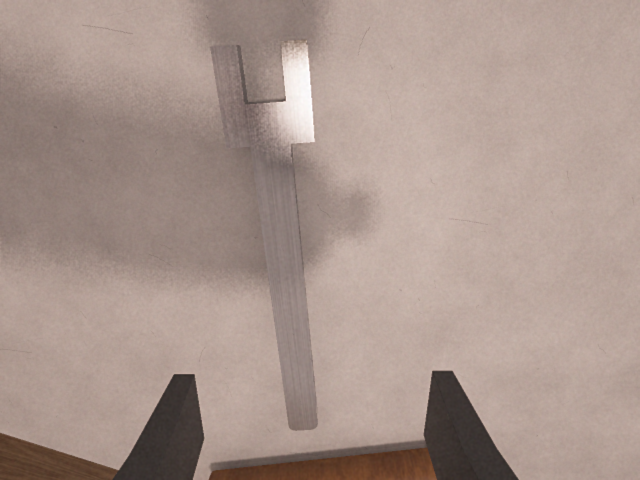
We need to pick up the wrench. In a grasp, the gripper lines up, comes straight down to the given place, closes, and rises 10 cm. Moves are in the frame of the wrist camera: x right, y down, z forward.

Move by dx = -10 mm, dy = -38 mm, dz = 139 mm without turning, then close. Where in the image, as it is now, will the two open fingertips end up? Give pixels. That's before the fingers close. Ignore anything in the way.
[249, 252] and [352, 252]

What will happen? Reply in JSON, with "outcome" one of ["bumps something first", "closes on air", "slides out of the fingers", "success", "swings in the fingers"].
{"outcome": "success"}

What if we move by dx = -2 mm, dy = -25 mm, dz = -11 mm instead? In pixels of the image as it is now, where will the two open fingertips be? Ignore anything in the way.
[180, 324] and [431, 321]

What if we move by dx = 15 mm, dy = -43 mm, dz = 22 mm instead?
[266, 249] and [456, 248]

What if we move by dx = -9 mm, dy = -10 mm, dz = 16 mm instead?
[186, 355] and [385, 352]

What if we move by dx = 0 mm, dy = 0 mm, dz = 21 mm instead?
[218, 381] and [411, 379]

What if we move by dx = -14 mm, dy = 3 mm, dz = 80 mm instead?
[218, 345] and [353, 343]

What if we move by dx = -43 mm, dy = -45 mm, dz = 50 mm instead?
[127, 242] and [286, 240]

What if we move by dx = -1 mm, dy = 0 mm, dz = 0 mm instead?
[196, 407] and [424, 404]
